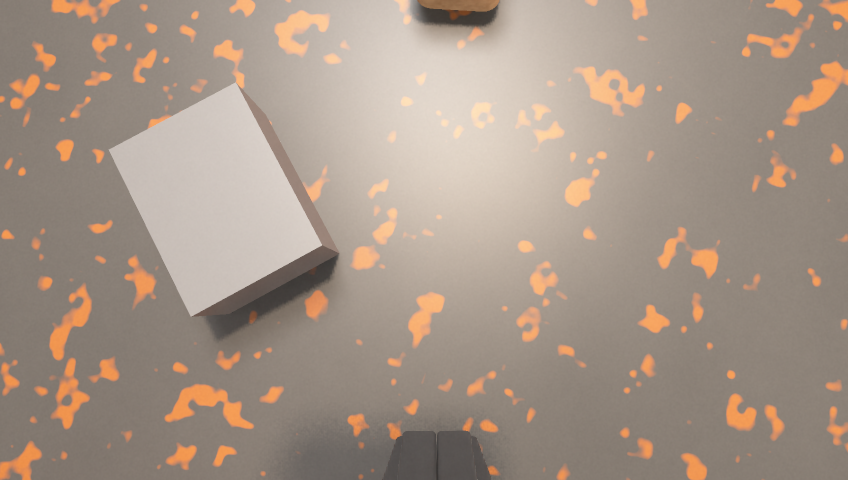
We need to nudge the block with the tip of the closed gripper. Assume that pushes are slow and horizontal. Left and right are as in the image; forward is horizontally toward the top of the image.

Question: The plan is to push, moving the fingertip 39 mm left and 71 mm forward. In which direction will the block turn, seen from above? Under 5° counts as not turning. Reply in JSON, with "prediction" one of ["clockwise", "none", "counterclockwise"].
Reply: {"prediction": "counterclockwise"}

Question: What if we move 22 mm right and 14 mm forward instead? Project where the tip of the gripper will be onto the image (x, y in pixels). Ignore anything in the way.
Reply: [530, 418]

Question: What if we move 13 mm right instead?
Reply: [492, 479]
